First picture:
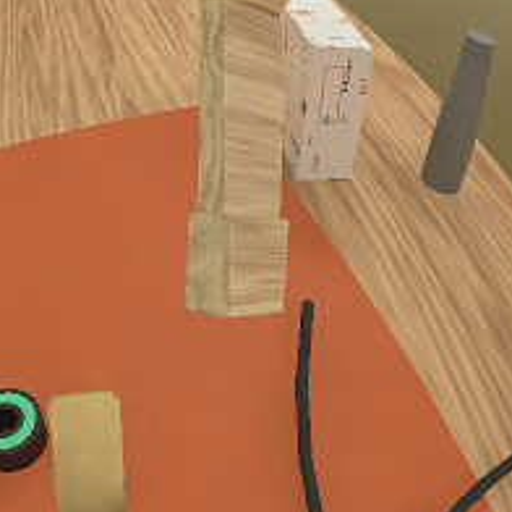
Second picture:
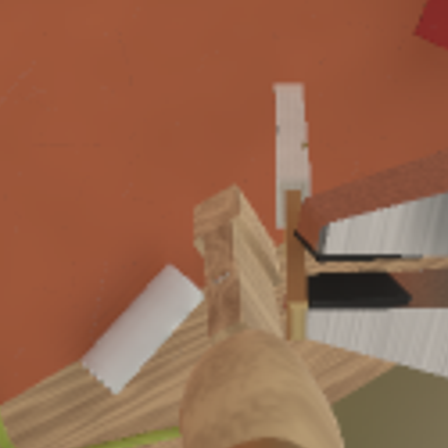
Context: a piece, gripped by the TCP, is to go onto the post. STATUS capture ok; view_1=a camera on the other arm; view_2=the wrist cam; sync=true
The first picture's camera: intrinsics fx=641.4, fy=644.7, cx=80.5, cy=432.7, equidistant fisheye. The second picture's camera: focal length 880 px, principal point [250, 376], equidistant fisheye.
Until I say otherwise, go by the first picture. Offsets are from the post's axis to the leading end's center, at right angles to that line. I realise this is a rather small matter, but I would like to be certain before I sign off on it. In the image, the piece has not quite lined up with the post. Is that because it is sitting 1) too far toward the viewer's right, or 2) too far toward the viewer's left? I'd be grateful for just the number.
1
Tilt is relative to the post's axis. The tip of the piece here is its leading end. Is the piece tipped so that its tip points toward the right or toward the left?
Its tip points toward the left.
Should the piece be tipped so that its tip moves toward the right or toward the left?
Its tip should move toward the right.
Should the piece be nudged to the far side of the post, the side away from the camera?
No
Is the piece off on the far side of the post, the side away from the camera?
Yes
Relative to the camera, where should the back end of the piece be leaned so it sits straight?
Away from the camera
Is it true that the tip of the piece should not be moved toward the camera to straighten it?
No
